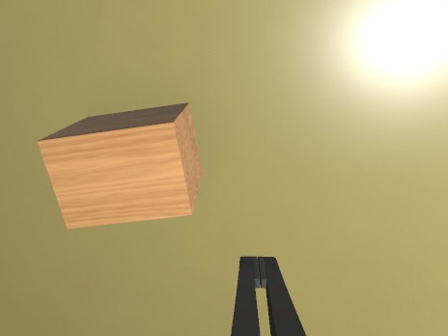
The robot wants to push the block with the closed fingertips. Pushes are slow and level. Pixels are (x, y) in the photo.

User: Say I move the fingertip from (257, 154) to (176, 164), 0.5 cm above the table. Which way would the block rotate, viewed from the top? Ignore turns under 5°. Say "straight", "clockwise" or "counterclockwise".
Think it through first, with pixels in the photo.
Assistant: In the photo, it goes mostly left.
The center of mass is at (133, 160). Projected to the push's height, it's at (144, 147).
The push's line passes below the center of mass.
Pushing left, below the center of mass, turns it clockwise.
Answer: clockwise
